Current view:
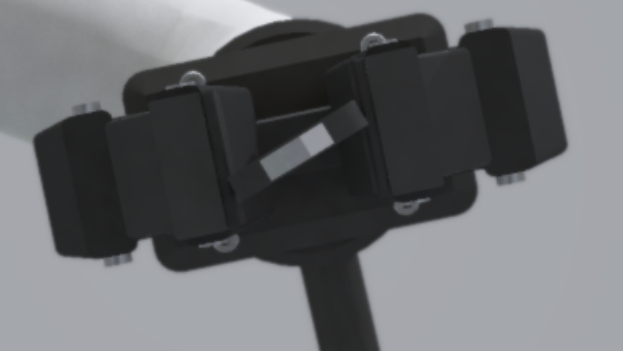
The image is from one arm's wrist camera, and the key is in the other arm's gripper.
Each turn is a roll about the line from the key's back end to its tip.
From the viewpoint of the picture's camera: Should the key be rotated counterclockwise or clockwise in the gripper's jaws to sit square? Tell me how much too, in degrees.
clockwise, 20°

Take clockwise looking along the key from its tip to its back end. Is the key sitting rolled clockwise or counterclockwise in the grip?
counterclockwise

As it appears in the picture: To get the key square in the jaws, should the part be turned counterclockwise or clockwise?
clockwise

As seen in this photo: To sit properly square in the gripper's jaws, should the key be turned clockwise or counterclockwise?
clockwise
